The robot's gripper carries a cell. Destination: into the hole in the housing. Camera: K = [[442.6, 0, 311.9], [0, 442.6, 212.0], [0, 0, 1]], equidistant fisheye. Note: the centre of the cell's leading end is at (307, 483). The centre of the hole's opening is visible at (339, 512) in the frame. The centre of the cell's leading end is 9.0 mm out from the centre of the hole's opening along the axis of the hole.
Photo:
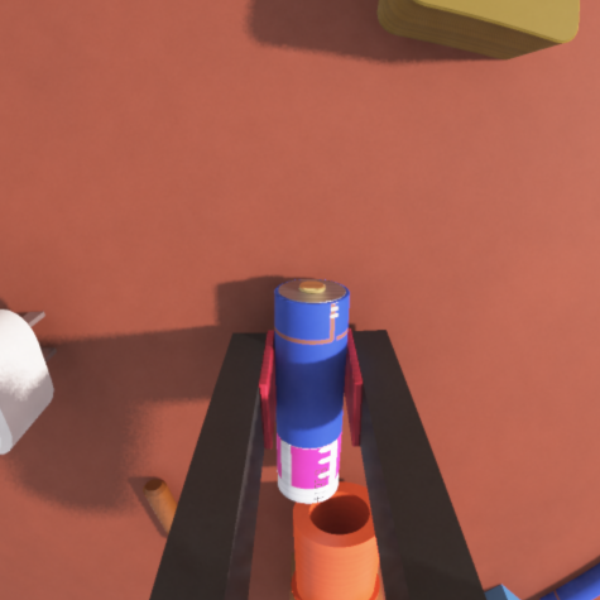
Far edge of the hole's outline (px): (339, 491)
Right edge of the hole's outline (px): (369, 511)
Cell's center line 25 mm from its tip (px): (309, 421)
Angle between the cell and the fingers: 91°
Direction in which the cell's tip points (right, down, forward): [-0.02, 0.98, 0.18]
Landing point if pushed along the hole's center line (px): (308, 501)

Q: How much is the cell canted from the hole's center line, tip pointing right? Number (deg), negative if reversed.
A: -1

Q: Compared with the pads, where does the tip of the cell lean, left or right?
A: Left

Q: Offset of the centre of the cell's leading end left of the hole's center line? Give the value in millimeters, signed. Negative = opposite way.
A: 9.9

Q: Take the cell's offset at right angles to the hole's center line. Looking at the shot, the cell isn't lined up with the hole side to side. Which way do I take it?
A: Right

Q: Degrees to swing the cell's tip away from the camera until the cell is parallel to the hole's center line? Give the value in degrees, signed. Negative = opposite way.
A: 1

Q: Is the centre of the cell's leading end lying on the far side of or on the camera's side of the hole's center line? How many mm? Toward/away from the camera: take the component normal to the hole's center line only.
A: 4.8 mm to the far side

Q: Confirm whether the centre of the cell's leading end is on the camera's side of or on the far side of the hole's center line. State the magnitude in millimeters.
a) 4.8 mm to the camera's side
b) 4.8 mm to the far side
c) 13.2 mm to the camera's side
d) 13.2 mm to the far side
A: b
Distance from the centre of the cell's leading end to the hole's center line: 11.0 mm
